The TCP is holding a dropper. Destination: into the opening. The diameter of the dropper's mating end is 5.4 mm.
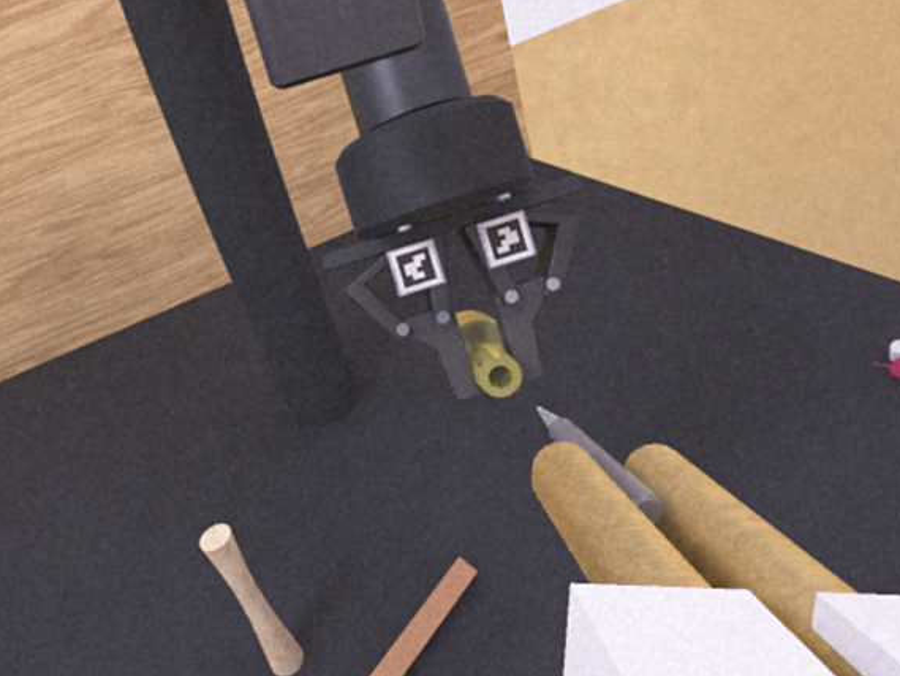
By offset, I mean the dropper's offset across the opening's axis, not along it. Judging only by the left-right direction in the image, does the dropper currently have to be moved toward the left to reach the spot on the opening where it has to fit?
Yes

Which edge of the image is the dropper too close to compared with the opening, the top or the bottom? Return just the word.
bottom

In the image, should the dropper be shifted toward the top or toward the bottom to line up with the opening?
Toward the top
